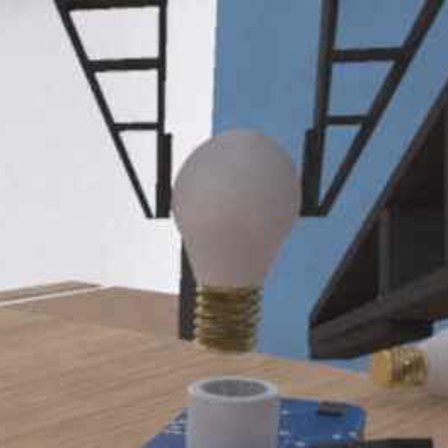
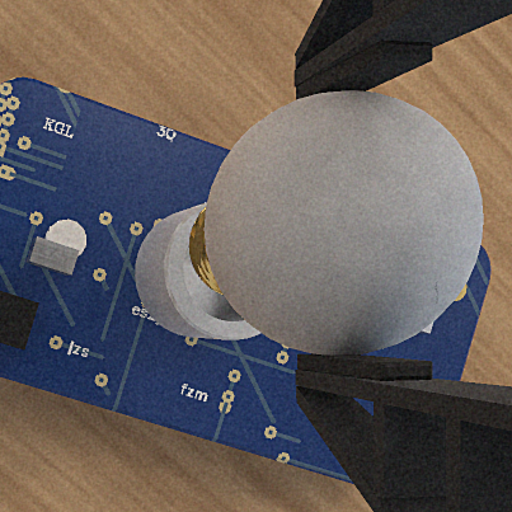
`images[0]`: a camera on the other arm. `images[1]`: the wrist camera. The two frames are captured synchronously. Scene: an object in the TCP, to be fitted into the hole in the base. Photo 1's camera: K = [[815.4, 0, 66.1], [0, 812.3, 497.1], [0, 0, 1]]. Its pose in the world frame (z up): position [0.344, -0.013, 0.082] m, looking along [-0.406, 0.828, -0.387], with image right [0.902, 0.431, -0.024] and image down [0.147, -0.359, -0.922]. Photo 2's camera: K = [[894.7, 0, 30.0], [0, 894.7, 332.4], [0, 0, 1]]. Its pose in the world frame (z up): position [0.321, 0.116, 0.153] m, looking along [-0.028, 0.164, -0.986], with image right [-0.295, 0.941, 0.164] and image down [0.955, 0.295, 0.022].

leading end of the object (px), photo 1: (225, 345)
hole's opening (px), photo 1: (234, 387)
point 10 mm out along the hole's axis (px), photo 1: (236, 343)
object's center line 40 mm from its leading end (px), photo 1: (239, 142)
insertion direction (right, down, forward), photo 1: [0.02, 0.92, 0.39]
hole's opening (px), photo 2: (233, 268)
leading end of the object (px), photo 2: (239, 246)
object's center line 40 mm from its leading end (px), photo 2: (389, 214)
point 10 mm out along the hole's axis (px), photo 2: (263, 265)
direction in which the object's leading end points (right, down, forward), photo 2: [-0.09, -0.03, 1.00]
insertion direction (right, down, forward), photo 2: [-0.16, -0.02, 0.99]
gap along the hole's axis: 10 mm
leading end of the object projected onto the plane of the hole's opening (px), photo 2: (210, 251)
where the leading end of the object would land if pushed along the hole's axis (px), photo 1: (223, 391)

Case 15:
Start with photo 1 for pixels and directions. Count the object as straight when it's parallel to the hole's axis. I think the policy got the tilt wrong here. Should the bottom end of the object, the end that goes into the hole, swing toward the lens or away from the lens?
toward

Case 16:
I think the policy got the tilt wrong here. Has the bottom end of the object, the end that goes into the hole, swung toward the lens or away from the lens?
away

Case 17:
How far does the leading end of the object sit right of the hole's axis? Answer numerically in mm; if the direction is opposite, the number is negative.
-2

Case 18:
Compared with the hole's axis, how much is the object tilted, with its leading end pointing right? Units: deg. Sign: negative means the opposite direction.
-1

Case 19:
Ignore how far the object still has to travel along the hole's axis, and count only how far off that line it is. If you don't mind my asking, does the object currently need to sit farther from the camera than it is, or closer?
farther

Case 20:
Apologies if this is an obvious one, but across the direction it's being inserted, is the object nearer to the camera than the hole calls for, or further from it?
nearer
